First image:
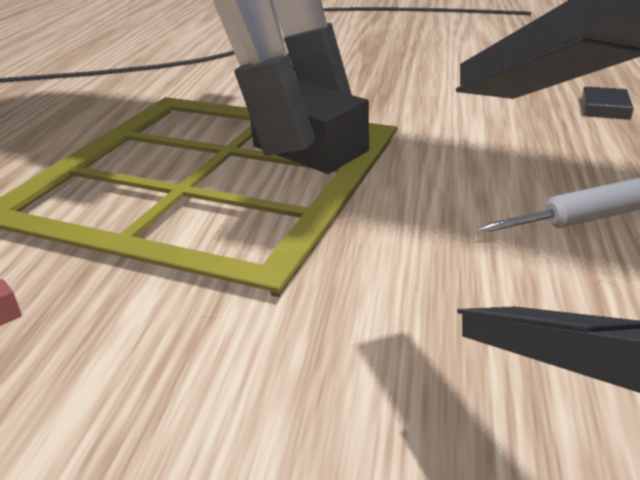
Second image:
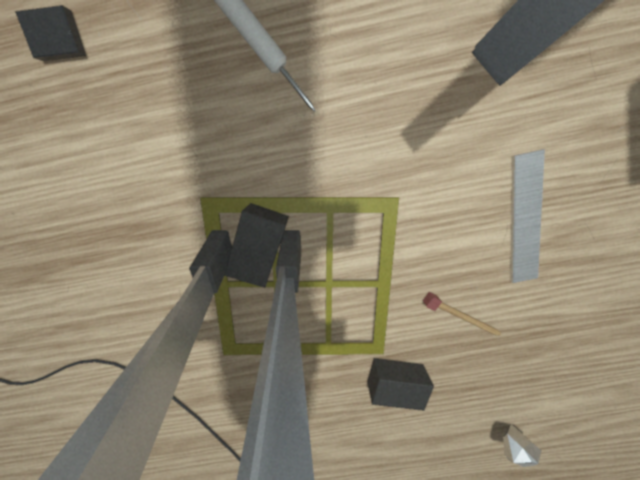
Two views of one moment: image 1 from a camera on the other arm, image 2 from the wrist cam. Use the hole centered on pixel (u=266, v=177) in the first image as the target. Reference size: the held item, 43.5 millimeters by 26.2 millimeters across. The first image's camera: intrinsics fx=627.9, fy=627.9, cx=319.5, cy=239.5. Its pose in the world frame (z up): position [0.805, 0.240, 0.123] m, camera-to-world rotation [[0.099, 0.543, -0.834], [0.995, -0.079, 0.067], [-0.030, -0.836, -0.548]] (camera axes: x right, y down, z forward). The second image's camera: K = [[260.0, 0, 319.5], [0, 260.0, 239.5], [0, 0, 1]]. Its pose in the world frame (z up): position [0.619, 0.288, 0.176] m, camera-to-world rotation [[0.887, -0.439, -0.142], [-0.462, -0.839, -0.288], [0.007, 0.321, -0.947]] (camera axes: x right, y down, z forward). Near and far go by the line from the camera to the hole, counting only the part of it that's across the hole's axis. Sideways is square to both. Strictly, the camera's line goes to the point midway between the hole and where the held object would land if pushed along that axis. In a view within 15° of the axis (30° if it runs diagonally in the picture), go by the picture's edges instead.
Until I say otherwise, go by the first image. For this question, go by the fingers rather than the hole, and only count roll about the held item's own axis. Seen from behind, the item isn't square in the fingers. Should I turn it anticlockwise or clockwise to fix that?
anticlockwise

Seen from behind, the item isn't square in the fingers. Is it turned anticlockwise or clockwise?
clockwise

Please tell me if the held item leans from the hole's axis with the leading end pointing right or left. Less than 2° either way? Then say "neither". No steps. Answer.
neither

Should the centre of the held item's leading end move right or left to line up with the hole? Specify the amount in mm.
19.0 mm left

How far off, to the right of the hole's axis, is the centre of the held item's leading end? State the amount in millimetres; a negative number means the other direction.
19.0

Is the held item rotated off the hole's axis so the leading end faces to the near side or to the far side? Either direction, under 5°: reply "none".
none

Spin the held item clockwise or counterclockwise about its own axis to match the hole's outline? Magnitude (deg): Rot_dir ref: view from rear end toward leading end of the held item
20.1° counterclockwise

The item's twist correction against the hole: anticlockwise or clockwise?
The twist correction is anticlockwise.

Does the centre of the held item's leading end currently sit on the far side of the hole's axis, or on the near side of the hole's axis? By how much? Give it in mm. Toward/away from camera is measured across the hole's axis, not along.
21.3 mm to the far side

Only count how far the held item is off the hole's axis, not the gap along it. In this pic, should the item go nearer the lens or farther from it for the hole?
Nearer
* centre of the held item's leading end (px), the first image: [310, 149]
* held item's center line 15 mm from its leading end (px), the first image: [308, 116]
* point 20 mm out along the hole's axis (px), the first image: [262, 130]
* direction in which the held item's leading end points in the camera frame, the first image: [0.05, 0.83, 0.56]
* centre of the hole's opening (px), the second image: [302, 249]
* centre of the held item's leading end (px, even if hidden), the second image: [261, 238]
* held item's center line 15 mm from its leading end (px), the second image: [256, 246]
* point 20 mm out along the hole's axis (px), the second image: [300, 260]
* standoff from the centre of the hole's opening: 1.0 mm
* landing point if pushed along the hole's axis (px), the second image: [261, 238]
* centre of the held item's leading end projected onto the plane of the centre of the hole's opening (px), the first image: [310, 151]

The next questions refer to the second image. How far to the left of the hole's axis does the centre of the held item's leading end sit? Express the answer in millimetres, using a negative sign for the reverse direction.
28.4

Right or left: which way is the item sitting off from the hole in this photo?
left
